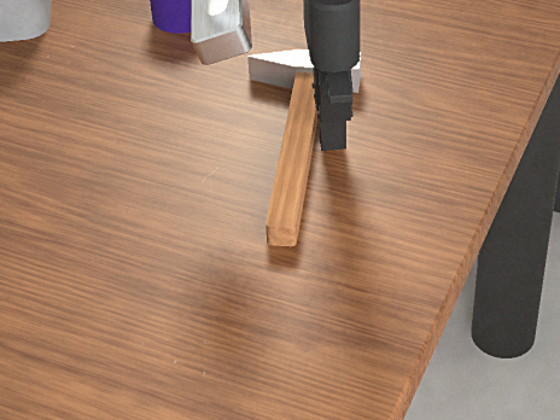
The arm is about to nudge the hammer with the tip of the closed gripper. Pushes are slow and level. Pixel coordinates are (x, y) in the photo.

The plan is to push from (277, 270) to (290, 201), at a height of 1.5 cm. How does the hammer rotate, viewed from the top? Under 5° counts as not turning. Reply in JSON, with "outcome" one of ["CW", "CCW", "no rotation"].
{"outcome": "no rotation"}
